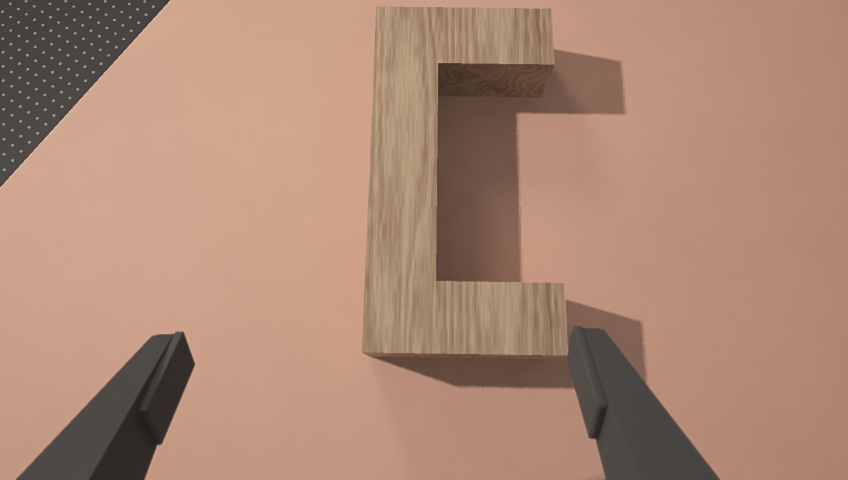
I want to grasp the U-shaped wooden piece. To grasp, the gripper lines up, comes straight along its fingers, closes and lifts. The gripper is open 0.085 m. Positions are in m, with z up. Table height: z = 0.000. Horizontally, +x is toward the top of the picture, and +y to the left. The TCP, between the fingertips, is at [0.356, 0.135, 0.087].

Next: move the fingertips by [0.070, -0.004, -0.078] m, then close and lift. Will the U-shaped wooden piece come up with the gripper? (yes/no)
yes

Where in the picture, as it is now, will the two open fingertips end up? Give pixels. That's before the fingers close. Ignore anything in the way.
[300, 177] and [519, 174]

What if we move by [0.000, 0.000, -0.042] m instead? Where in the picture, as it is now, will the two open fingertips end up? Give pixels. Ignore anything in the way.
[247, 356] and [534, 352]

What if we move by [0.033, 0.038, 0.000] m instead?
[46, 206] and [402, 201]

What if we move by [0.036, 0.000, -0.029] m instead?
[243, 229] and [536, 225]

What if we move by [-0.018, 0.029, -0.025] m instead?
[109, 423] and [438, 418]

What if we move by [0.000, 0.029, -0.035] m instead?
[137, 355] and [437, 351]

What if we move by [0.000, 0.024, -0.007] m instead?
[98, 349] and [459, 344]

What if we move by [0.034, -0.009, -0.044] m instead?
[287, 247] and [557, 243]
